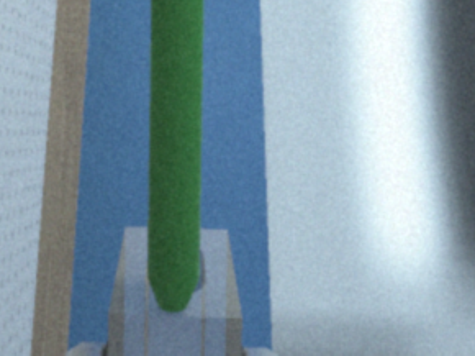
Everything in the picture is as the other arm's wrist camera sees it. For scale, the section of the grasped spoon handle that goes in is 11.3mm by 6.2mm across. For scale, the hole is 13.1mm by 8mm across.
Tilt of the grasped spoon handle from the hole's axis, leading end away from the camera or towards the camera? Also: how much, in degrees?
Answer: 0 deg
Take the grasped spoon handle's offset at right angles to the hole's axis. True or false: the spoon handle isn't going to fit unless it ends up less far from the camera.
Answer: False
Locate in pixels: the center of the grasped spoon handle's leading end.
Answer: (172, 294)
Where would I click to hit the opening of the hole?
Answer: (175, 266)
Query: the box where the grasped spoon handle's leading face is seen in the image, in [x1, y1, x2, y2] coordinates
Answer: [157, 278, 188, 312]
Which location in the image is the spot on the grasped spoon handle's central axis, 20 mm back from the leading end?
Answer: (175, 131)
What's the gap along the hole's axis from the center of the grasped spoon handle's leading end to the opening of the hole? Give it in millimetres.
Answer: 0.9 mm
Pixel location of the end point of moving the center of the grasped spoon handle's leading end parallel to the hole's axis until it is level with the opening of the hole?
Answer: (172, 302)
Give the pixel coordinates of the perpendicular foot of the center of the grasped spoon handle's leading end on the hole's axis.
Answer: (175, 259)
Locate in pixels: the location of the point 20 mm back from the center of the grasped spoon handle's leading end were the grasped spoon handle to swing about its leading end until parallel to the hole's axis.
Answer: (175, 131)
